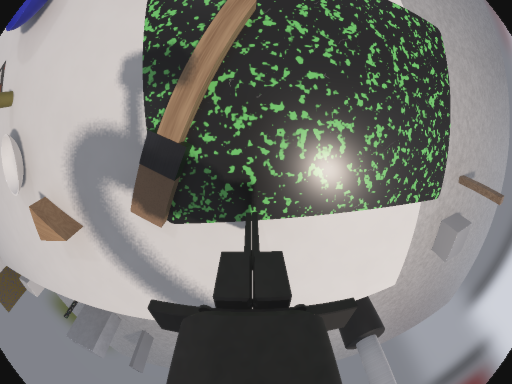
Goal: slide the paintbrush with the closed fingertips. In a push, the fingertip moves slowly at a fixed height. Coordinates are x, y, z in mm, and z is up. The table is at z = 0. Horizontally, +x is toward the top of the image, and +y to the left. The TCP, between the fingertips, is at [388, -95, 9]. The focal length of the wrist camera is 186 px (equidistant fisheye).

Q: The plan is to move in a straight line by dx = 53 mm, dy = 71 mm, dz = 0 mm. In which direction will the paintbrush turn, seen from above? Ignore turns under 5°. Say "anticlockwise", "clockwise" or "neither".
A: clockwise
